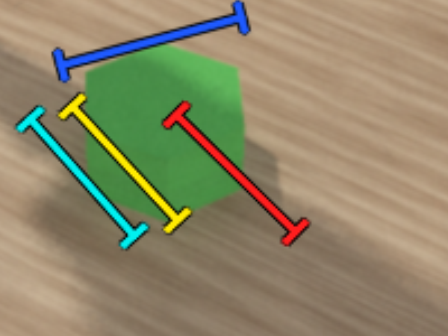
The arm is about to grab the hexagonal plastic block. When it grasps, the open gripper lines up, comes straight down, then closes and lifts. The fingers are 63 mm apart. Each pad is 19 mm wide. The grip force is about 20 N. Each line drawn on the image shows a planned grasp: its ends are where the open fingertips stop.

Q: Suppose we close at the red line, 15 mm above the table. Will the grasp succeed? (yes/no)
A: no
